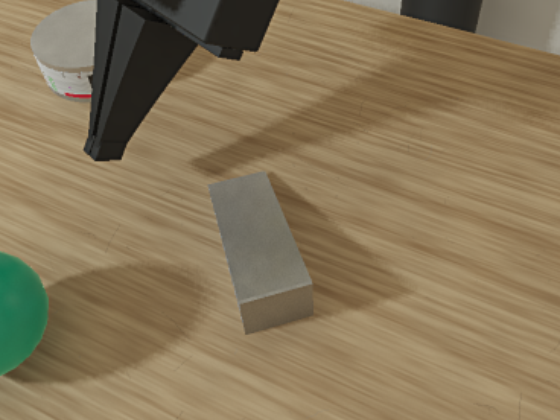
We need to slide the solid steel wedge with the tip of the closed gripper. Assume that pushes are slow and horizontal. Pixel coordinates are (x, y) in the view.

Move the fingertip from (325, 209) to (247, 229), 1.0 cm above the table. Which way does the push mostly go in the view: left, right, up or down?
left

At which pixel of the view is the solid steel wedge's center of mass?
(261, 256)

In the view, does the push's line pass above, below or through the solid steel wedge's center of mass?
Above it

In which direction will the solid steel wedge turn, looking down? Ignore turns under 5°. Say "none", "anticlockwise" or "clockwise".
anticlockwise
